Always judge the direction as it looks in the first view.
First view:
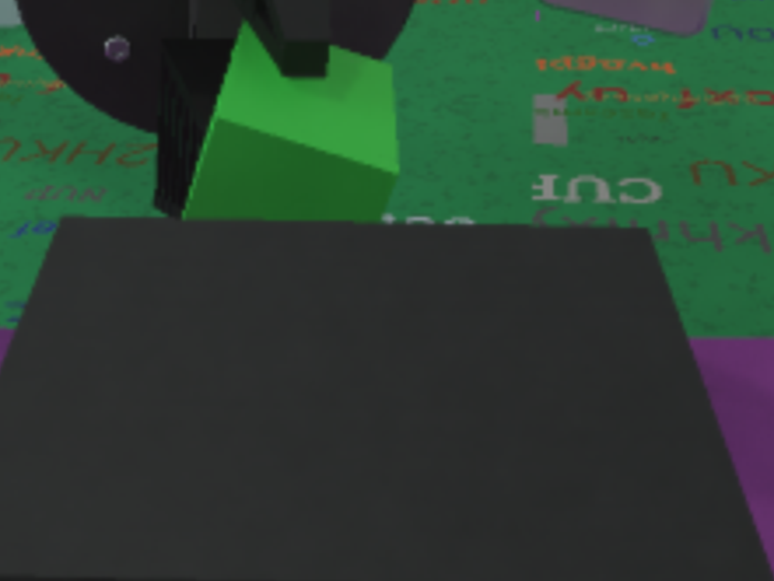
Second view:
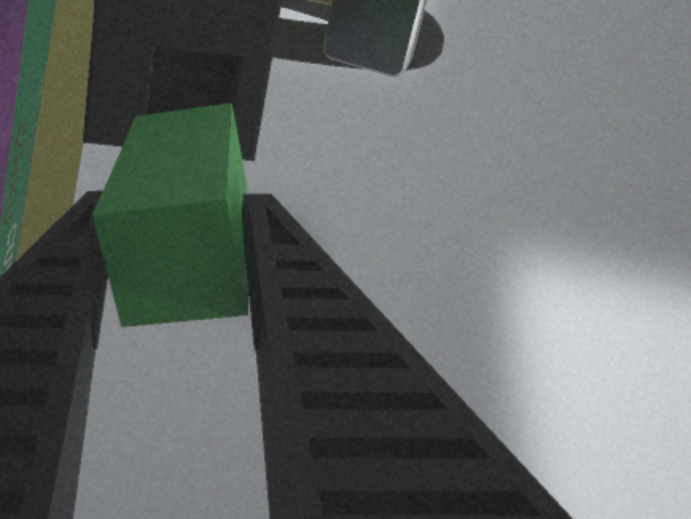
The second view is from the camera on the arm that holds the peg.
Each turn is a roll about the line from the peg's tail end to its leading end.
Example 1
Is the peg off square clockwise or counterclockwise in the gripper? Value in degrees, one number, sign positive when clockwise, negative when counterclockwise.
+12

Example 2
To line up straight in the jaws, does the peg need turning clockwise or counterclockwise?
counterclockwise
